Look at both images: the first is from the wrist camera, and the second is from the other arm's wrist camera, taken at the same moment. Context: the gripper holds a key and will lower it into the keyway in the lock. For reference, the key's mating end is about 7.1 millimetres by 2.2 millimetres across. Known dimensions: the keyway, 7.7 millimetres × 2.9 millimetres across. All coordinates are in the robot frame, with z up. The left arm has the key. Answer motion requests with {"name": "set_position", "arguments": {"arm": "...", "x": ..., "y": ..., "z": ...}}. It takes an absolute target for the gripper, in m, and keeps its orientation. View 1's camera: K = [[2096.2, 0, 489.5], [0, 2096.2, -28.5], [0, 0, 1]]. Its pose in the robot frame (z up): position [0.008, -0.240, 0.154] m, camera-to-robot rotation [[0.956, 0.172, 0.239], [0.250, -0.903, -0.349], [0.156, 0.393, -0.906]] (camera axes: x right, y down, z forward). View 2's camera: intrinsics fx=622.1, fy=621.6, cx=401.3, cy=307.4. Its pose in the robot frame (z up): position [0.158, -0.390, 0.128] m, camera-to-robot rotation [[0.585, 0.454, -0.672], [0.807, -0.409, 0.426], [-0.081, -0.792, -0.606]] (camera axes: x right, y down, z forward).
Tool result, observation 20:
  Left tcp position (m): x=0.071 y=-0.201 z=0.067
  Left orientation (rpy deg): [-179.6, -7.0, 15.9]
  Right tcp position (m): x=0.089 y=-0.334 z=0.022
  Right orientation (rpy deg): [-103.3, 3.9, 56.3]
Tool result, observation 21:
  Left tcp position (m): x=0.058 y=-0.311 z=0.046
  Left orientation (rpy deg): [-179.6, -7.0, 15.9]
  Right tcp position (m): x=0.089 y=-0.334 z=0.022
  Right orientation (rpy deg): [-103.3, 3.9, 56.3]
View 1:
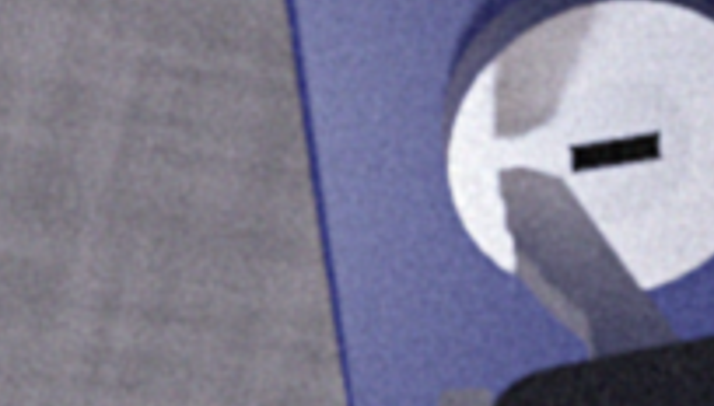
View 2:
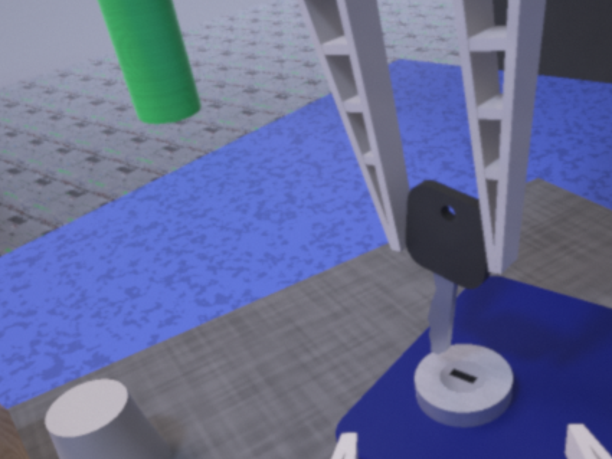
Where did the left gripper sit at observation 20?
x=0.071 y=-0.201 z=0.067

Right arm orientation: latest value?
[-103.3, 3.9, 56.3]

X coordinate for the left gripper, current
0.058 m

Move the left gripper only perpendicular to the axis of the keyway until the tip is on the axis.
{"name": "set_position", "arguments": {"arm": "left", "x": 0.067, "y": -0.309, "z": 0.046}}
